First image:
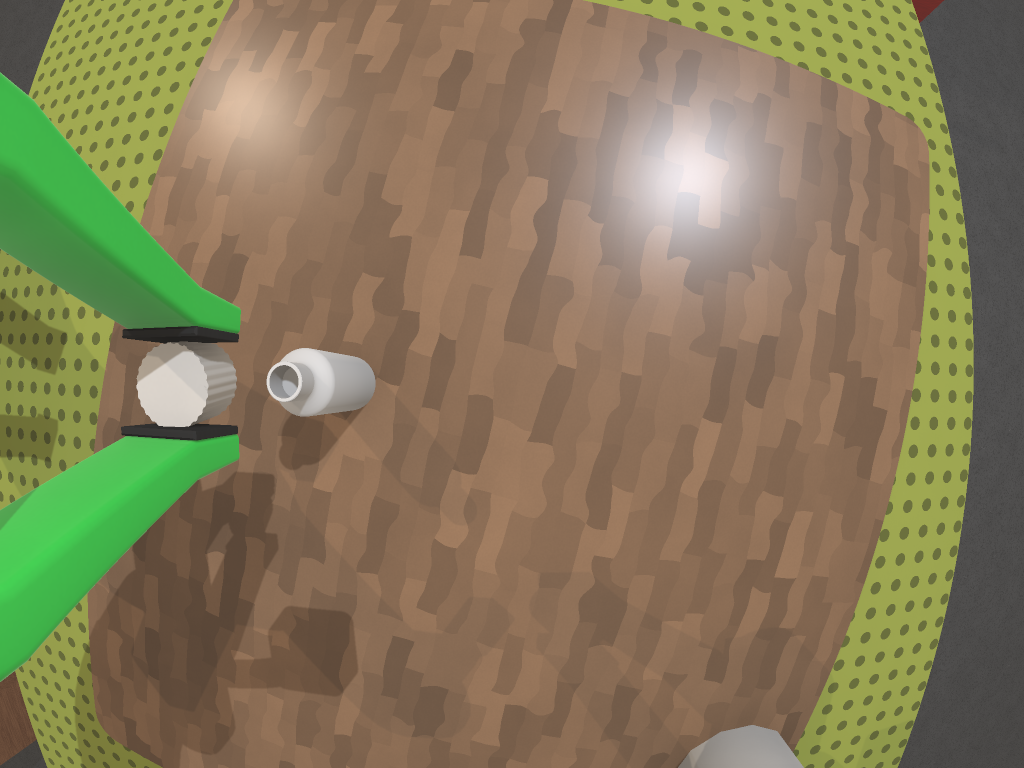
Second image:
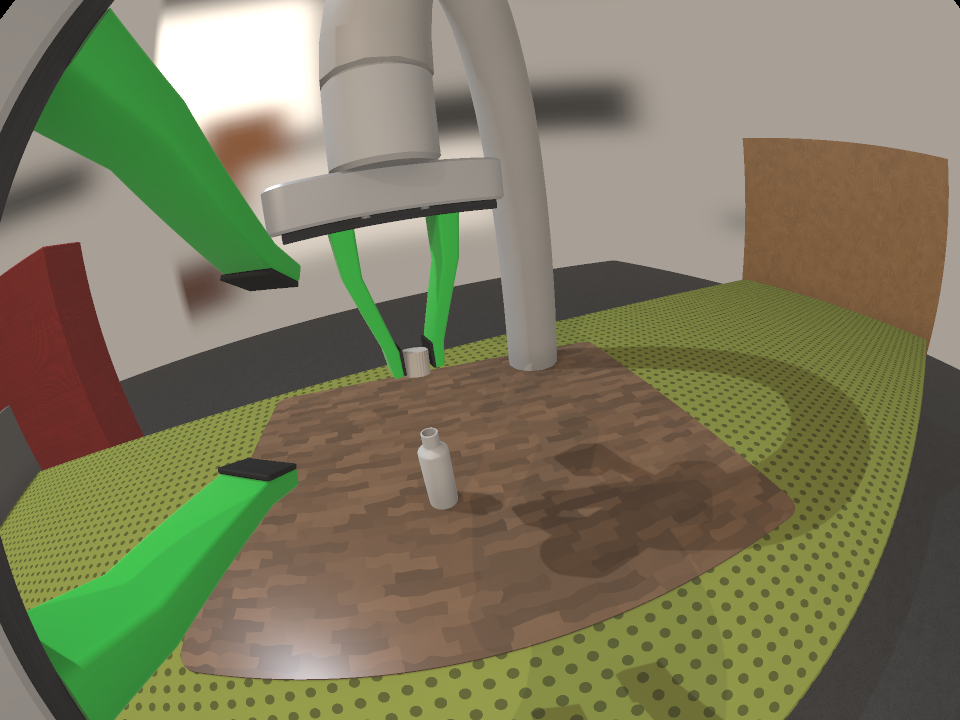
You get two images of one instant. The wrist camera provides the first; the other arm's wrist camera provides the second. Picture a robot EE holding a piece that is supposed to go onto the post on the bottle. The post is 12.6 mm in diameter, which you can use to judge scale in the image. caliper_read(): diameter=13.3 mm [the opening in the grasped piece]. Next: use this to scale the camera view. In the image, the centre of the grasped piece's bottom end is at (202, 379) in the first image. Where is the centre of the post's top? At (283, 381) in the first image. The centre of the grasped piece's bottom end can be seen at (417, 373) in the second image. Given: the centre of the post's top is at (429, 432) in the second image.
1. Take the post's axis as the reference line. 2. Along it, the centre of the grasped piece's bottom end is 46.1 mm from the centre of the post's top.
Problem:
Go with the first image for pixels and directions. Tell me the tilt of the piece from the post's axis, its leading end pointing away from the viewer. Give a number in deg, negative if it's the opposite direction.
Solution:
8
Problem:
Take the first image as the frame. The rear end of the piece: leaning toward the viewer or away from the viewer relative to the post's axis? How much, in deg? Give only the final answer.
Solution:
toward, 8 deg
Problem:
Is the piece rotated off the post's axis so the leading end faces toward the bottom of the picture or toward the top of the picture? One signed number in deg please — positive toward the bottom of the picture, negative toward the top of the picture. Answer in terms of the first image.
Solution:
-6
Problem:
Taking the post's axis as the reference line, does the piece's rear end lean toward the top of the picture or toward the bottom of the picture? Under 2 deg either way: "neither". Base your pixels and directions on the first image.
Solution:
down
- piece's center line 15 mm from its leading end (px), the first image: (172, 386)
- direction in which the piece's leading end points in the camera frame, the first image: [-0.12, -0.09, 0.99]
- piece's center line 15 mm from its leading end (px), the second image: (414, 351)
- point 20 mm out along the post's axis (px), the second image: (423, 408)
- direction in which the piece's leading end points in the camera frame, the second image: [0.07, 0.96, 0.27]
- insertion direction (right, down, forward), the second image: [0.10, 0.90, 0.43]
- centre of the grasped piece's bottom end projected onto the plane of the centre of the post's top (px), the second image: (428, 432)
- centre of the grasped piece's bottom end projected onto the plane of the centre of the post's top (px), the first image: (283, 381)
